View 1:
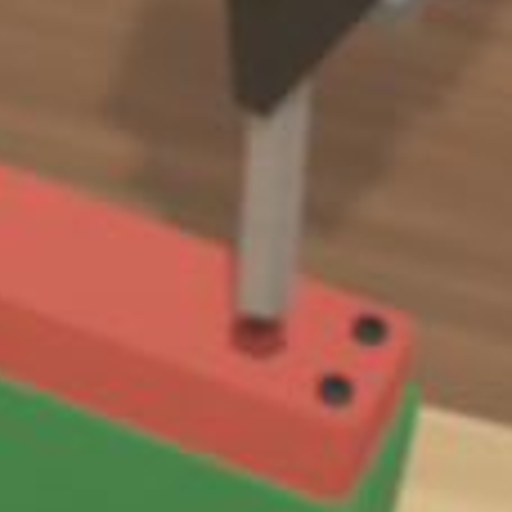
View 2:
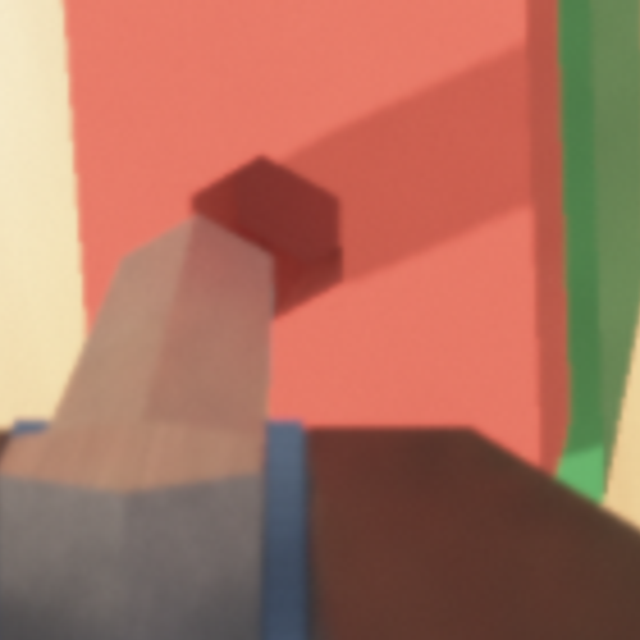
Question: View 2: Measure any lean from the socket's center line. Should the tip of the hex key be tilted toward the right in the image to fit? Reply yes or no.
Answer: yes

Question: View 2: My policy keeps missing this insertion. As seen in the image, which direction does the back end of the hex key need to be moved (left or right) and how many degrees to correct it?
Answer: Left, 12 degrees

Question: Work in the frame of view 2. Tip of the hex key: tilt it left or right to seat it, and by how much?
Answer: Right by 12°

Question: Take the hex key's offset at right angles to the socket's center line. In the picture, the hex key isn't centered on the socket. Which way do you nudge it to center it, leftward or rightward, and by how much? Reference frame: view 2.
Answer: Rightward, 2 mm

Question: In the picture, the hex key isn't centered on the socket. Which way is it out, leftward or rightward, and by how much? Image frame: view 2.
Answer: Leftward, 2 mm

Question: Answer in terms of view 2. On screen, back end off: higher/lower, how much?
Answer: Higher, 9°
